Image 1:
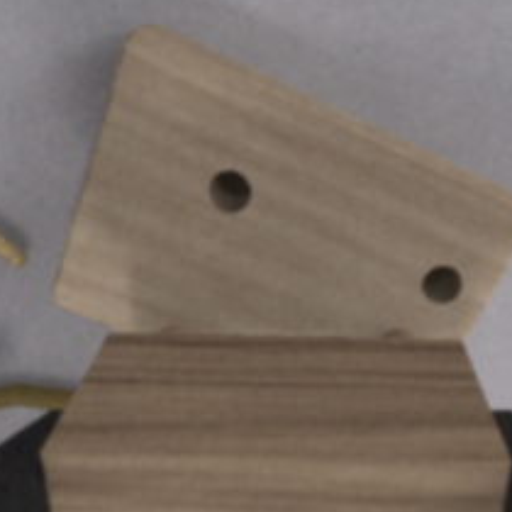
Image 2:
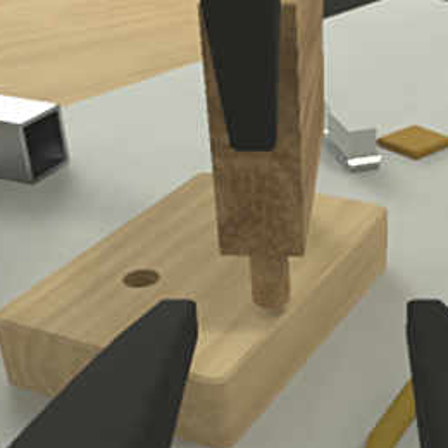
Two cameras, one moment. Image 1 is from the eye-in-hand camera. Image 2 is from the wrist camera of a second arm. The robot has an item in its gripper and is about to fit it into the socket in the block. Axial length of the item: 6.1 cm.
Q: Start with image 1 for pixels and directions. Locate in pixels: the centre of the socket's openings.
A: [338, 239]
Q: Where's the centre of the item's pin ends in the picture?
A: [287, 343]
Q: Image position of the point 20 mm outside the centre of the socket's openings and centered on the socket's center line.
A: [341, 270]
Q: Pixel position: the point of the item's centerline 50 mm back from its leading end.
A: [279, 465]
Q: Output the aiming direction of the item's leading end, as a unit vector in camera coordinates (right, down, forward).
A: [0.00, -0.49, 0.87]
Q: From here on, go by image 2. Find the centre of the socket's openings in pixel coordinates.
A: [197, 234]
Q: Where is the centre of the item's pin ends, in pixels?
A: [282, 248]
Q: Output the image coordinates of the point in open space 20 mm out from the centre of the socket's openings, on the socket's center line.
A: [189, 155]
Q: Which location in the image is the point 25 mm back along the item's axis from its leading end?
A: [277, 143]
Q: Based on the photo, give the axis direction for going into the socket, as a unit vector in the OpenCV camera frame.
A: [0.01, 0.83, 0.56]
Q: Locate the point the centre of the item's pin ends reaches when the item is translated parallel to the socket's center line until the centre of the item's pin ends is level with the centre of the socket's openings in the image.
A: [282, 255]
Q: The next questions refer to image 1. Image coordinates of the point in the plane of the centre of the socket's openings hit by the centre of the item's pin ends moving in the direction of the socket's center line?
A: [288, 339]
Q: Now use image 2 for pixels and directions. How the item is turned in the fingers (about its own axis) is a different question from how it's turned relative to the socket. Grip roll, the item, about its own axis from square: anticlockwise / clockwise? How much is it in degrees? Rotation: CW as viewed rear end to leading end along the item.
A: clockwise, 1.2°
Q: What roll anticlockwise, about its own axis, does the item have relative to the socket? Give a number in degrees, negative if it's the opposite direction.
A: +22.4
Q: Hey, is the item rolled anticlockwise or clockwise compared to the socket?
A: anticlockwise
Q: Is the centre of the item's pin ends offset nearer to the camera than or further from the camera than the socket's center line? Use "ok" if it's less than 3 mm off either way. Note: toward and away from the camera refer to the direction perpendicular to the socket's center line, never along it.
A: nearer
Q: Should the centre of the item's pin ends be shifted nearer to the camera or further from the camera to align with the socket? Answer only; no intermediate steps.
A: further
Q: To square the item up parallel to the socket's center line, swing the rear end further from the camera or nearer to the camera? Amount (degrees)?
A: nearer, 0.1°
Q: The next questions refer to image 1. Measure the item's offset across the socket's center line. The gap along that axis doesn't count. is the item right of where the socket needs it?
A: no
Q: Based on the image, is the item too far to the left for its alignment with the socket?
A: Yes
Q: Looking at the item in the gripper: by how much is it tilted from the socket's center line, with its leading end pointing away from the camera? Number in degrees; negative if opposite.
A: -0.1
